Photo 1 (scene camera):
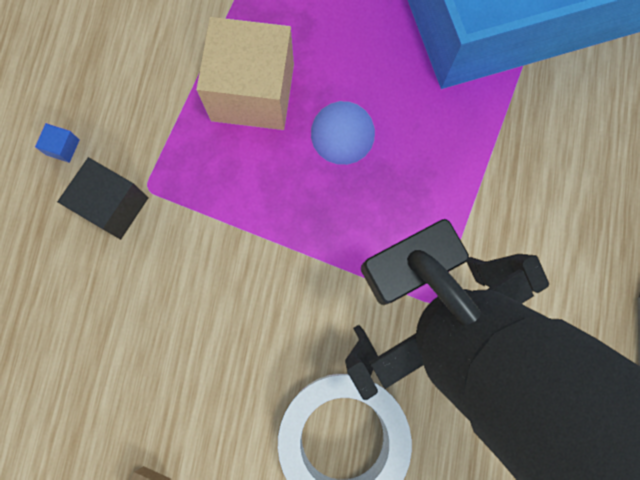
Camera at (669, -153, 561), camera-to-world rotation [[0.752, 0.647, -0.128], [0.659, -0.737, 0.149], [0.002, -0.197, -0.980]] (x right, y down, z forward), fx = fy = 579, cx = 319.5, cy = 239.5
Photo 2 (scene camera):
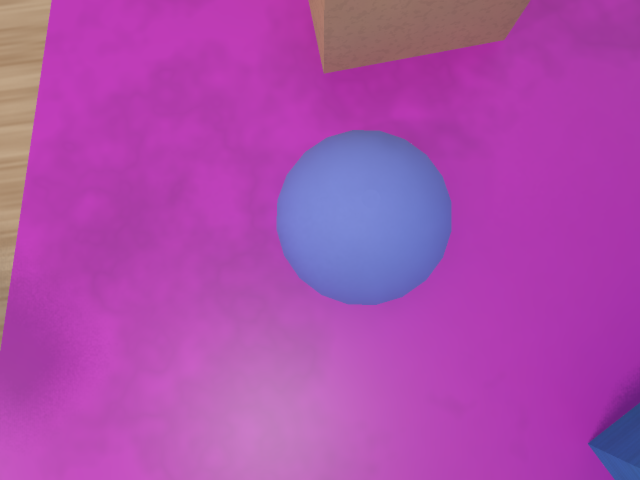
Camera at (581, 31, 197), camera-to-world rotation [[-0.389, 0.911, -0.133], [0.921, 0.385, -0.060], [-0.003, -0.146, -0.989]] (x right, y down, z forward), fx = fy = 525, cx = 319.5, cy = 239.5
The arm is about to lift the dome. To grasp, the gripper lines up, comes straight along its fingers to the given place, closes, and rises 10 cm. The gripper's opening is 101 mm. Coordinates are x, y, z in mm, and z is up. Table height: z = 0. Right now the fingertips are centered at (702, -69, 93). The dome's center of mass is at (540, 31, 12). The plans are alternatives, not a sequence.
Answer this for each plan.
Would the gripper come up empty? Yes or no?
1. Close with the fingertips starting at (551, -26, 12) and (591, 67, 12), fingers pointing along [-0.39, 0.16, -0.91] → Yes
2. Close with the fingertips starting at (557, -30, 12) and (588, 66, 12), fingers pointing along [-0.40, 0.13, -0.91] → Yes
